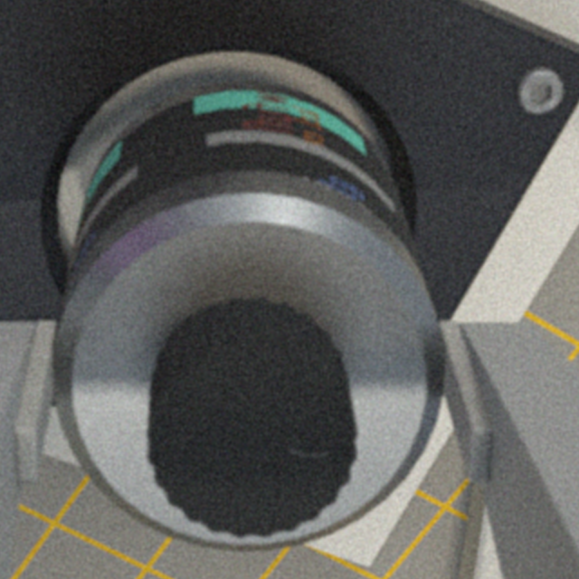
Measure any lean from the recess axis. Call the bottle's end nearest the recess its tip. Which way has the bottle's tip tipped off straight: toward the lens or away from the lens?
Away from the lens, by 7°.
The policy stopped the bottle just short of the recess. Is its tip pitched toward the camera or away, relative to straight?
Its tip is pitched away from the camera.
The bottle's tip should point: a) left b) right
a
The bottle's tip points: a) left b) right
b
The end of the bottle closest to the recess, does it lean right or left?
It leans right.
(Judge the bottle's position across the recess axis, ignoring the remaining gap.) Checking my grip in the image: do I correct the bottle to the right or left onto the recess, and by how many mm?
Left, 1.0 mm
